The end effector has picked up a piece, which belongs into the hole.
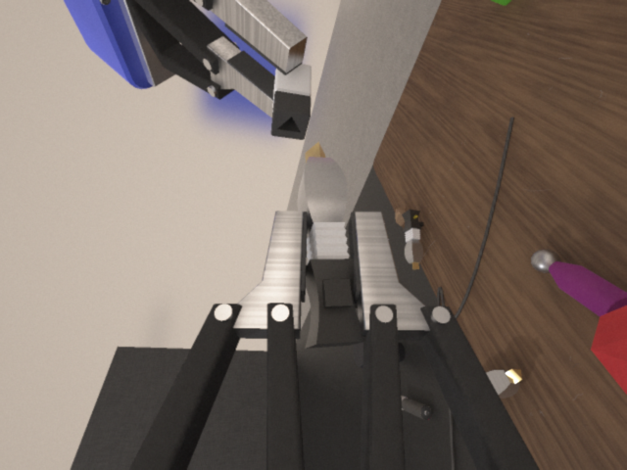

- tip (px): (316, 149)
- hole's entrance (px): (289, 126)
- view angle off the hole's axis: 50°
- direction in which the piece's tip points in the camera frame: [-0.07, -0.92, 0.39]
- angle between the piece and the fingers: 13°
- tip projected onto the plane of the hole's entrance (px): (316, 148)
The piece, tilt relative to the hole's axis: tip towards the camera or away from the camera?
away
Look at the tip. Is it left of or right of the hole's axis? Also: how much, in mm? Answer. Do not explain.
10 mm right
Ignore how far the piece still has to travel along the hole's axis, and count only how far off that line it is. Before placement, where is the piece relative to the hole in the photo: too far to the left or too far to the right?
It's too far to the right.
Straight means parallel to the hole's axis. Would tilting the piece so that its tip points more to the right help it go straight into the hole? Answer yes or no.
yes
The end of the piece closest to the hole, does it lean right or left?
It leans left.
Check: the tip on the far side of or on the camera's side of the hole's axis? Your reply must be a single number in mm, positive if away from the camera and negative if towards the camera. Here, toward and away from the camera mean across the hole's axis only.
12
